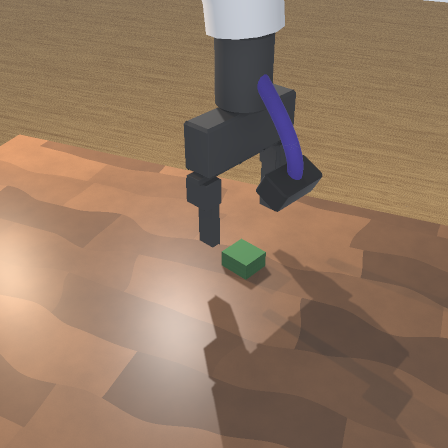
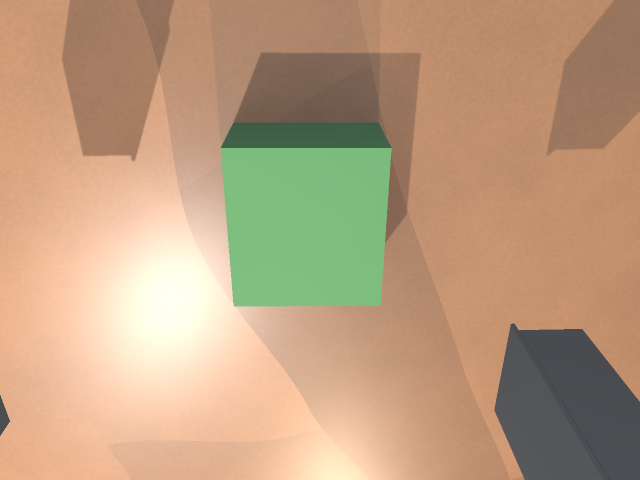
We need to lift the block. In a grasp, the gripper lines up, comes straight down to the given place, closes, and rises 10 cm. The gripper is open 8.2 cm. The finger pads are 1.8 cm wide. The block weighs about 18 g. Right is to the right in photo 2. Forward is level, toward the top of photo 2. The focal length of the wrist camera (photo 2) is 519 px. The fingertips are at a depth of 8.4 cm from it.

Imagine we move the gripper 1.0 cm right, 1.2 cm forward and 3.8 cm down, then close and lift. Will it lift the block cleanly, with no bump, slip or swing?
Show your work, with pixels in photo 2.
Open fingertips: [119, 214] and [496, 208]
Their height above the table: 0.6 cm
Way in: clear.
The fingers overlap it by 1.3 cm from their tips.
Width at the pads: 3.0 cm
Once gripped, the pads press on it head-on.
Weight: about 18 g
Center of mass: [306, 213], 0.1 cm horizontally from the middle of where it's gripped
The pads can hold that.
Answer: Yes.
